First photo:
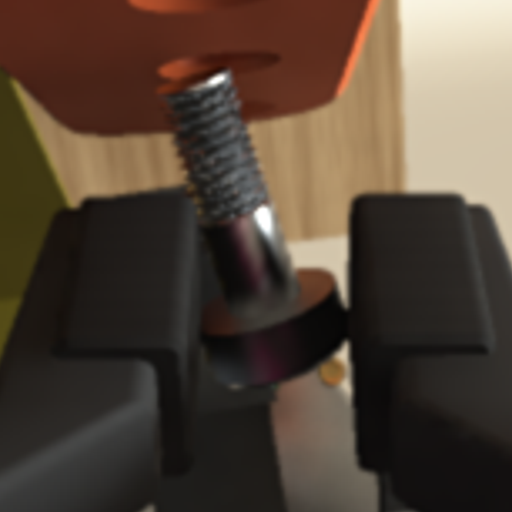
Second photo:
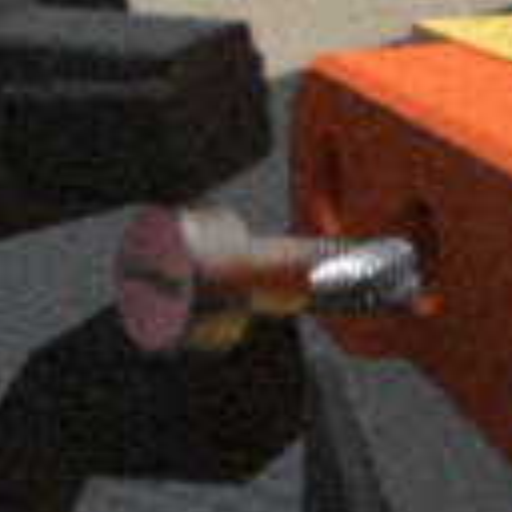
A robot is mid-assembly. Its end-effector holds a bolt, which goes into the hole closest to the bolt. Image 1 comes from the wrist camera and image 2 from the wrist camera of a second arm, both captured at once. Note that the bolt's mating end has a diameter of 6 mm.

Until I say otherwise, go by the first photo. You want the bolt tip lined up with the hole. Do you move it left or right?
Right
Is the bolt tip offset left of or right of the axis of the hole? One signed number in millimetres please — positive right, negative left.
-2.2
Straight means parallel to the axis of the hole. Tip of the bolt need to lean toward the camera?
No
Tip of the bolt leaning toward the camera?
Yes
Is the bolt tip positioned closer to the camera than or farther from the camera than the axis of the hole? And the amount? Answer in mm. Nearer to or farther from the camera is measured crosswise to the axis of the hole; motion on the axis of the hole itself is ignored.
Closer, 1.9 mm
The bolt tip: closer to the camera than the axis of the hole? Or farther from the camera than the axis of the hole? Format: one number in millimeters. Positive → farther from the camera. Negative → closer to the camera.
-1.9
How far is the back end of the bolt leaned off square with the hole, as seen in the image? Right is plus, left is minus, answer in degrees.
11°
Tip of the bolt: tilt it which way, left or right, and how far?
11° to the right
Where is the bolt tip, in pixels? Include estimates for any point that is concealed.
[191, 79]
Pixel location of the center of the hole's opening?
[219, 65]
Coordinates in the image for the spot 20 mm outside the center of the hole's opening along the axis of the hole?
[251, 332]
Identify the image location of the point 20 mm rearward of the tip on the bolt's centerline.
[273, 324]
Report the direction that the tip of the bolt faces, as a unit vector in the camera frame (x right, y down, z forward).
[-0.29, -0.94, -0.20]
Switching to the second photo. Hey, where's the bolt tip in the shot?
[395, 275]
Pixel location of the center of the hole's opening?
[419, 254]
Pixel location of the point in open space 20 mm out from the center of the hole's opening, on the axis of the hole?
[165, 280]
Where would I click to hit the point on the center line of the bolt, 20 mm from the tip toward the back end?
[183, 276]
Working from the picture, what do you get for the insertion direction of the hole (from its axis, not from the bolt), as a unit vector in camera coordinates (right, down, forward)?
[0.98, -0.09, 0.17]
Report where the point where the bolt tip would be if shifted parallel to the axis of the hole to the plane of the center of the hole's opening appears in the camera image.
[409, 273]
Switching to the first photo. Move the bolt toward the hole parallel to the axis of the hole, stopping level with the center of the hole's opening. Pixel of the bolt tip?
[190, 63]
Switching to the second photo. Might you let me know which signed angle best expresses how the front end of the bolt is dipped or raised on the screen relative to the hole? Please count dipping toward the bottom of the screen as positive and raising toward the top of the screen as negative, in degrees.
+4°
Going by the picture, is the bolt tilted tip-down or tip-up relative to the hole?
tip-down
